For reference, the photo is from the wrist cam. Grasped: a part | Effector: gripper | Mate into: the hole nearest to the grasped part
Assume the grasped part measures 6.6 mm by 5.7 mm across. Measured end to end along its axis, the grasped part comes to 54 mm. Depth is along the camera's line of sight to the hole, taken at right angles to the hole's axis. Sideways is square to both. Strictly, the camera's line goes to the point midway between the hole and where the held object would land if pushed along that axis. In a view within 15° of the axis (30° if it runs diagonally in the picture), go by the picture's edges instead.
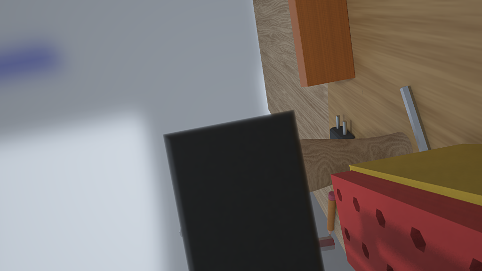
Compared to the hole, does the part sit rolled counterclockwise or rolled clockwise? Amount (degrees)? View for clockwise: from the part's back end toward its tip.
Unclear from this view: probably between 21° clockwise and 13° counterclockwise. I'd look again from closer, or from another side.
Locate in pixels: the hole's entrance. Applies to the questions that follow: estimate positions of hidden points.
[347, 234]
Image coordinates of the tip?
[333, 242]
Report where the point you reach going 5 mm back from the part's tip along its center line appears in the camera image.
[323, 243]
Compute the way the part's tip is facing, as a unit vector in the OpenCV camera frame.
[0.98, -0.17, -0.04]
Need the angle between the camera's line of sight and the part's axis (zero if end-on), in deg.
79°
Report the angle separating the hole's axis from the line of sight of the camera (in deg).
74°
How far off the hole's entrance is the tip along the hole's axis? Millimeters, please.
8.8 mm
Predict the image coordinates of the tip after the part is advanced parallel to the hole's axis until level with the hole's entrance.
[350, 239]
